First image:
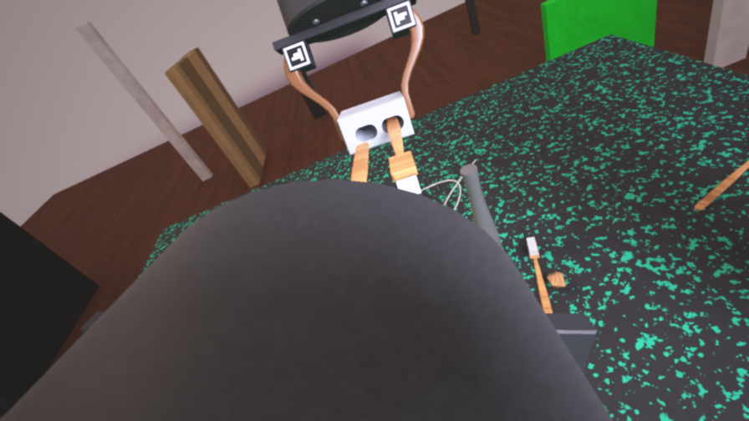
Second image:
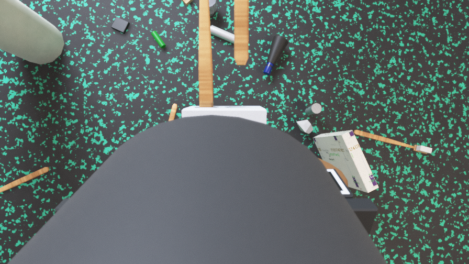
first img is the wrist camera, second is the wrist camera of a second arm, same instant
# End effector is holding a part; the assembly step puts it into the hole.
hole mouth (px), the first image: [366, 133]
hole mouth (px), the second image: [237, 107]
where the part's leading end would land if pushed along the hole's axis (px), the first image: [363, 135]
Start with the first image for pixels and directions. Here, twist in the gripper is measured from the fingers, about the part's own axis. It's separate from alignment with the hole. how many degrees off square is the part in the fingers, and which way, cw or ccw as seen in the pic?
19° ccw
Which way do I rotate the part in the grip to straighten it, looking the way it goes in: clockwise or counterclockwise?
clockwise
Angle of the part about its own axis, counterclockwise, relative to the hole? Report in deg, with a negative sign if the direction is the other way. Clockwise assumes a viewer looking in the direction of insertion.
0
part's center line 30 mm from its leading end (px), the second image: [241, 11]
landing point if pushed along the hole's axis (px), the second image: [241, 107]
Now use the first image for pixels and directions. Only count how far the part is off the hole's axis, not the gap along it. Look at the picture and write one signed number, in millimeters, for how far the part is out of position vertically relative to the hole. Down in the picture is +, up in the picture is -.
+1.5 mm
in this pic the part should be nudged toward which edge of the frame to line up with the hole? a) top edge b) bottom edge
a
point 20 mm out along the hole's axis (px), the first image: [365, 140]
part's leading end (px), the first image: [362, 144]
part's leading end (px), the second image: [241, 65]
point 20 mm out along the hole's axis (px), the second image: [237, 74]
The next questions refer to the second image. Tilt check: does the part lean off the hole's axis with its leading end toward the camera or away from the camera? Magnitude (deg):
0 deg
